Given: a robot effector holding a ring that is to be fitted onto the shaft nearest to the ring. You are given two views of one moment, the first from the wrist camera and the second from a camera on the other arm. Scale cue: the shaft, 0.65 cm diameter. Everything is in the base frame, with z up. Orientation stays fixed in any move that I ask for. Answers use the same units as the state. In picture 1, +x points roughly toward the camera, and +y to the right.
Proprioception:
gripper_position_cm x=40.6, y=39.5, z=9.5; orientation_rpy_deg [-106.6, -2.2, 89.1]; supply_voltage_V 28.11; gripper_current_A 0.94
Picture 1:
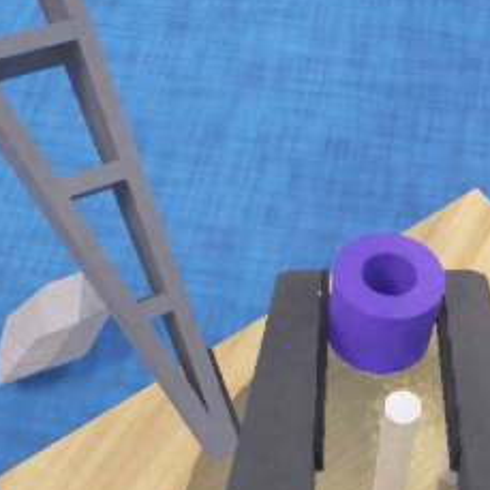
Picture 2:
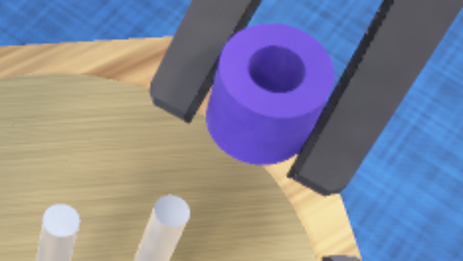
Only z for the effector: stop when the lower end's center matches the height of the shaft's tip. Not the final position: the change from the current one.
x=0.0, y=0.0, z=-3.0

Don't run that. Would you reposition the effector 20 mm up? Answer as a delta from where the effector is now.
x=0.0, y=0.0, z=2.0

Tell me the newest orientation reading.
[-106.6, -2.2, 89.1]
